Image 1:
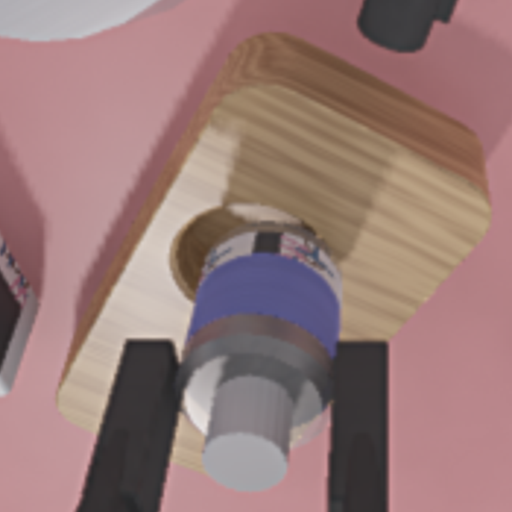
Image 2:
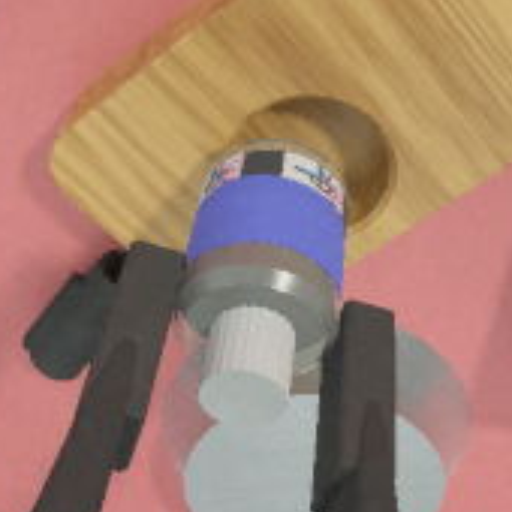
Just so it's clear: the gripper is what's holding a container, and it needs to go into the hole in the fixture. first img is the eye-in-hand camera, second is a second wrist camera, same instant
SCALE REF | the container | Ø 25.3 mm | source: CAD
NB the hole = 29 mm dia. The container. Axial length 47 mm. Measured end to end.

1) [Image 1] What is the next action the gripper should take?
Swing the container's back end 7 degrees farther from the camera, pivoting on its leading end. Move the container 4.5 mm left and 3.6 mm farther from the camera. Then slide it straight in.
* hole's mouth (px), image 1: (250, 268)
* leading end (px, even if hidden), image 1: (274, 273)
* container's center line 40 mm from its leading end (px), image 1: (249, 431)
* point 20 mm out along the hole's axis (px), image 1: (238, 347)
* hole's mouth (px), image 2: (310, 173)
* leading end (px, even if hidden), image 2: (277, 189)
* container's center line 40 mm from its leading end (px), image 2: (248, 363)
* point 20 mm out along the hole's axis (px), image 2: (305, 236)
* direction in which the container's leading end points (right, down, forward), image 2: [0.01, -0.65, 0.76]
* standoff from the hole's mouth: 4.3 mm
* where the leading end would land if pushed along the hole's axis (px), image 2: (278, 177)
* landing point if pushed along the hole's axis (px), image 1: (276, 257)
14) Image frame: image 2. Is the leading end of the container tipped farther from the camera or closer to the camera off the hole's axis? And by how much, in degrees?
closer, 7 degrees
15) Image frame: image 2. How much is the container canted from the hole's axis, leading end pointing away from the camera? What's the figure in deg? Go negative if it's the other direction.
-7
